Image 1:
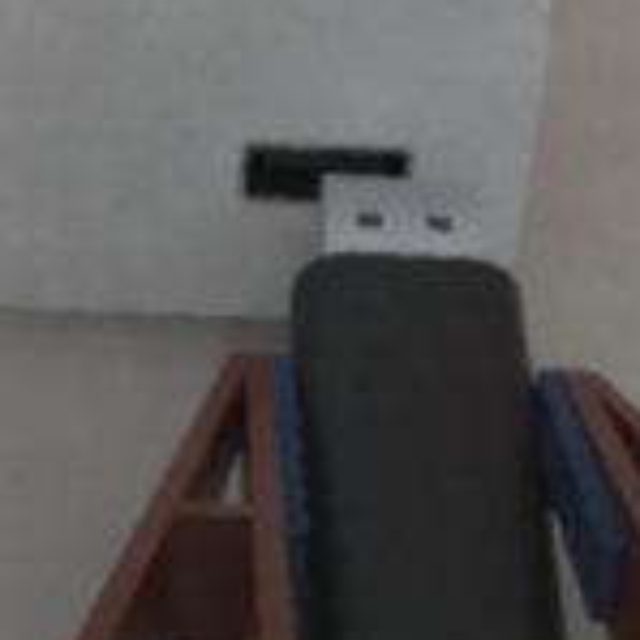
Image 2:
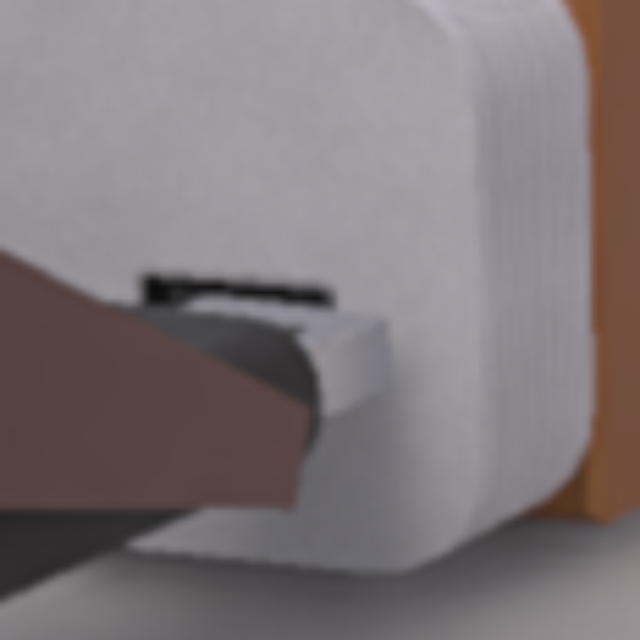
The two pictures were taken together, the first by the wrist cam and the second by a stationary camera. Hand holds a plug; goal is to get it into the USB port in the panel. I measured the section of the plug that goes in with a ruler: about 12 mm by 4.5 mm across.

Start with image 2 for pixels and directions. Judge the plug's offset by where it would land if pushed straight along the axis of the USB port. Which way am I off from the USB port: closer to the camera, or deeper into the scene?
Closer to the camera.
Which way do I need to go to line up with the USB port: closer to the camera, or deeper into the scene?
Deeper into the scene.
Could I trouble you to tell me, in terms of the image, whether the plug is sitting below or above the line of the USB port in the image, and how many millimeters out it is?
Below, 2.5 mm
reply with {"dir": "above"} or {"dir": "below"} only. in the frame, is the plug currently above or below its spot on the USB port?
{"dir": "below"}
